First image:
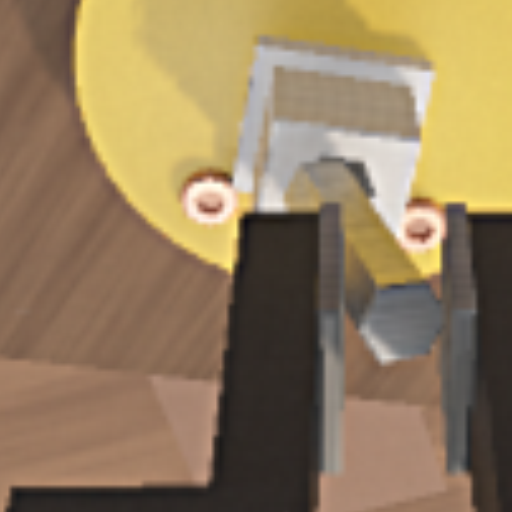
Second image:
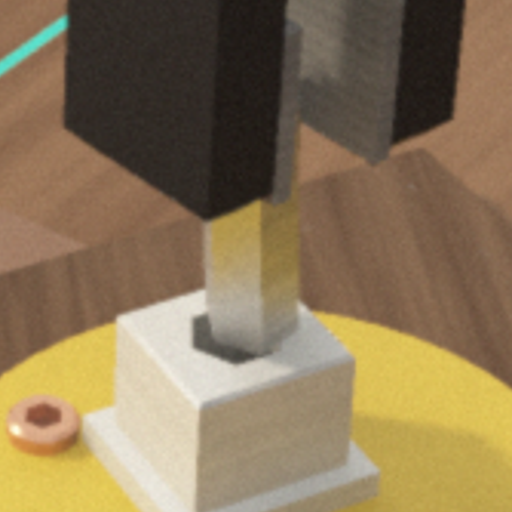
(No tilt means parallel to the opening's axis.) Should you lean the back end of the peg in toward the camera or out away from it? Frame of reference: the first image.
away
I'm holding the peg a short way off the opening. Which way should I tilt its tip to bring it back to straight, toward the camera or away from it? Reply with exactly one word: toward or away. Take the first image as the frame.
toward
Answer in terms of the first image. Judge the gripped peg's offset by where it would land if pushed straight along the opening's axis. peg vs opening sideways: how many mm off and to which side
1.5 mm, left
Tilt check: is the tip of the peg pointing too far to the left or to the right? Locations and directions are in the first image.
left
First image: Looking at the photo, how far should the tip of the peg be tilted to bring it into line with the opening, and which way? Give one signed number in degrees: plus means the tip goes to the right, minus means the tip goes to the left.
12.6°
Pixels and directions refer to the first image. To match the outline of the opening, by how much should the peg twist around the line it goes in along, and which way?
Clockwise, 10.8°.
